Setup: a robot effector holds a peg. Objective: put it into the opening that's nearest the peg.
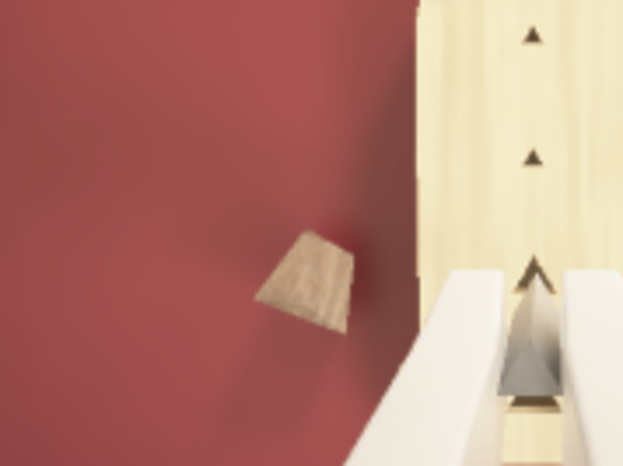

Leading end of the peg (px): (537, 300)
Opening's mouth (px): (533, 281)
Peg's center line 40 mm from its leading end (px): (531, 358)
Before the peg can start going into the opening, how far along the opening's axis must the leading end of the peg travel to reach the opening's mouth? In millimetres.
Unclear when looking along the axis: probably 9 to 29 mm. A look from the side would help.
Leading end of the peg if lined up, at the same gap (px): (530, 306)
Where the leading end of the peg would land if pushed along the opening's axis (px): (539, 276)
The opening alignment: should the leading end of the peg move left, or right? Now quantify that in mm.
Left, 1 mm
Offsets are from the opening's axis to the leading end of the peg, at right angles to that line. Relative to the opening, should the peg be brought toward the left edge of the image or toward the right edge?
It should be brought toward the left edge.
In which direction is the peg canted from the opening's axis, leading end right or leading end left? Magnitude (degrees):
0°
